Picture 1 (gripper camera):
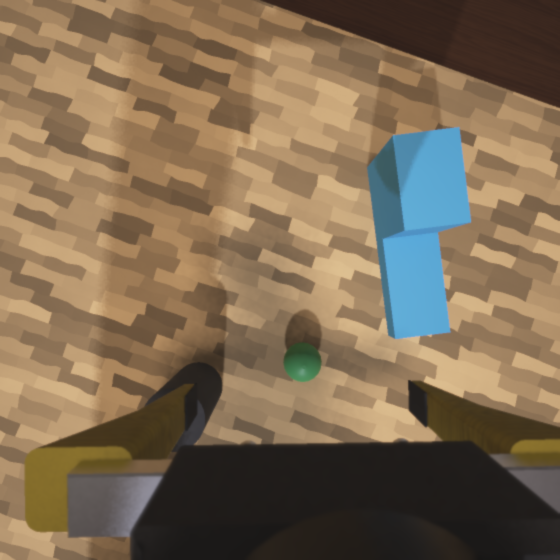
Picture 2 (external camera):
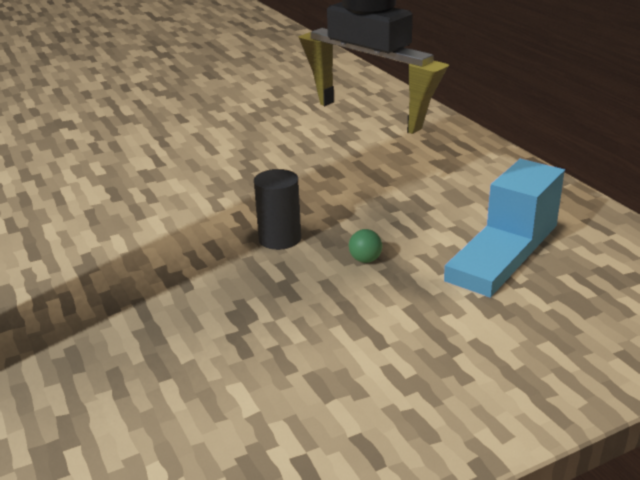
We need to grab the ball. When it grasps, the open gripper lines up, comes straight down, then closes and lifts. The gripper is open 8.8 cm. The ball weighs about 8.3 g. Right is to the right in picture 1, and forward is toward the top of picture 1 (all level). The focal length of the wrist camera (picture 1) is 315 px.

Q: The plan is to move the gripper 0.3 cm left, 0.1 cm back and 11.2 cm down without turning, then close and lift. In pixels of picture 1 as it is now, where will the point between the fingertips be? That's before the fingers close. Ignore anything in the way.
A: (288, 343)

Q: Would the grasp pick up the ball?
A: No.
